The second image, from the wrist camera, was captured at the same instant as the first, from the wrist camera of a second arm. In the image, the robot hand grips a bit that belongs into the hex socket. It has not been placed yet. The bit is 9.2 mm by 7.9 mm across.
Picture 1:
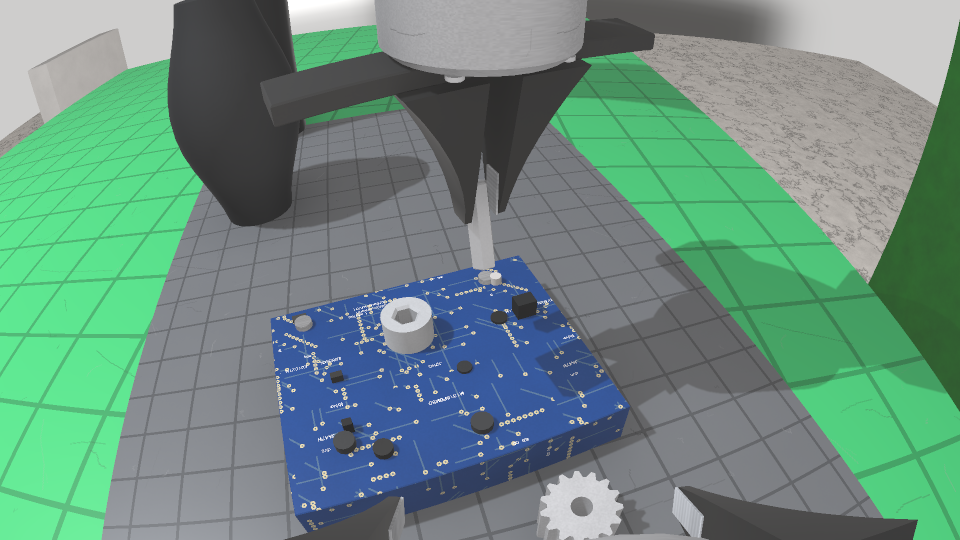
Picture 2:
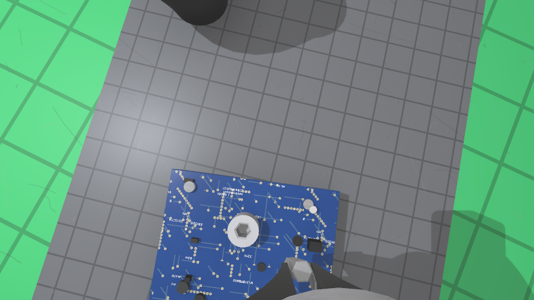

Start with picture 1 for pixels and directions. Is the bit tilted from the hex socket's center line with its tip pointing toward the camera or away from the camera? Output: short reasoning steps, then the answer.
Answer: If it were straight, the bit would be seen about 52° from end-on
It's seen about 68° from end-on
Its rear end leans 68 - 52 = 16° away from the camera, so its tip points toward the camera
Answer: toward
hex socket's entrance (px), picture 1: (405, 314)
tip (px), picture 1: (484, 266)
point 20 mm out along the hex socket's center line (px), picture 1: (399, 274)
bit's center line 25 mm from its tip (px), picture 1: (476, 199)
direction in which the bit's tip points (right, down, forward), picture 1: [0.11, 0.92, 0.39]
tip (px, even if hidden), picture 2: (290, 265)
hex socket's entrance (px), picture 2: (243, 231)
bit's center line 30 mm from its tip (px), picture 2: (302, 271)
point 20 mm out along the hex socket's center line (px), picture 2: (239, 239)
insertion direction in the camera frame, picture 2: [-0.01, 0.11, 0.99]
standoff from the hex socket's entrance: 21.4 mm
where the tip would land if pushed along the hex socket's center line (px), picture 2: (287, 252)
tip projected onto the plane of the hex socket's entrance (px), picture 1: (485, 309)
